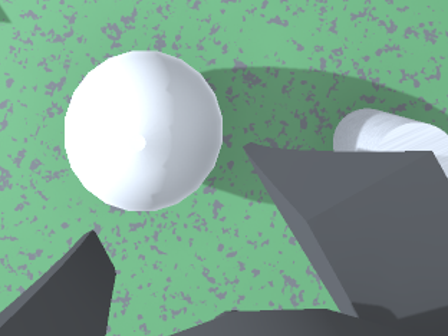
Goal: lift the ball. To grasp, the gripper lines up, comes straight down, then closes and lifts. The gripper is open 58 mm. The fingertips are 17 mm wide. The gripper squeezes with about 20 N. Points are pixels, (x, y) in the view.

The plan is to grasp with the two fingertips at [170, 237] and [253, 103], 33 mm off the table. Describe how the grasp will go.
A finger catches its edge, and pushes it aside.
